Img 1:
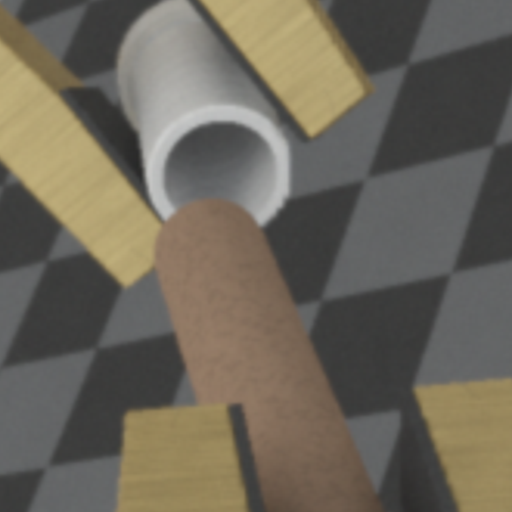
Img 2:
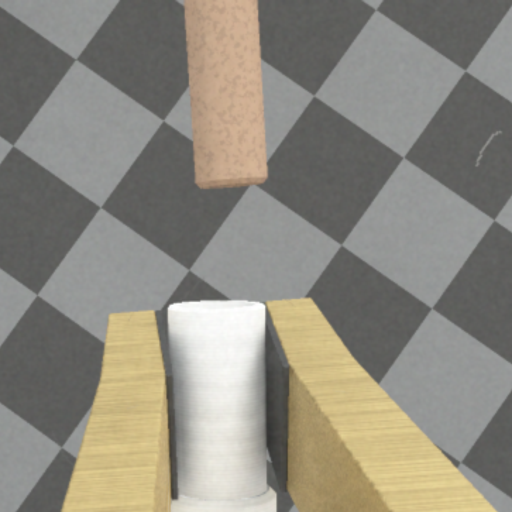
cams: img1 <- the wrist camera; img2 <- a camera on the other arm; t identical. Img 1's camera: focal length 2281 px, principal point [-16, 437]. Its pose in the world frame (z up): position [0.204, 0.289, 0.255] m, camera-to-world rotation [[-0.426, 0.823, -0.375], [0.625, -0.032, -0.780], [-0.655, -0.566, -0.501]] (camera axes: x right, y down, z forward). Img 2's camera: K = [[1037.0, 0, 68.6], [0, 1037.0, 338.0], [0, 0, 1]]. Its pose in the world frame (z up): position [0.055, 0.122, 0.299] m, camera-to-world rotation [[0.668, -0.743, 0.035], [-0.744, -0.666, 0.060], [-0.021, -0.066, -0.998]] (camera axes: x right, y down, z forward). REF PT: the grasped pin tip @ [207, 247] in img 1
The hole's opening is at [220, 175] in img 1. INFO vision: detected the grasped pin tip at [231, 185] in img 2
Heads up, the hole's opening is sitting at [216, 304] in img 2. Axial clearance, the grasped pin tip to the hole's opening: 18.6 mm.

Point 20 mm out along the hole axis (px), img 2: [214, 177]
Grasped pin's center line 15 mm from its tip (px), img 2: [225, 87]
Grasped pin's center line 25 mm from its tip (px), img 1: [248, 356]
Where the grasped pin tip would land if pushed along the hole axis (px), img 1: [193, 179]
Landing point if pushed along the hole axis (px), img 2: [233, 305]
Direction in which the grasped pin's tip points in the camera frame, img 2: [0.07, 0.99, 0.08]
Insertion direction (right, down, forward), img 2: [0.03, 0.99, 0.12]
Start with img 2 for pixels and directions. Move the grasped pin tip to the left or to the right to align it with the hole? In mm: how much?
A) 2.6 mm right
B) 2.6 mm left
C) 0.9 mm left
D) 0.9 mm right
B
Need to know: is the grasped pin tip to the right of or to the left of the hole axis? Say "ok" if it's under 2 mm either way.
Right
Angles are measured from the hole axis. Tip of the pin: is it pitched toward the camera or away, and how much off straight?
Toward, 1.8°
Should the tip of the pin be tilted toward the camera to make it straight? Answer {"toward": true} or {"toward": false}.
{"toward": false}
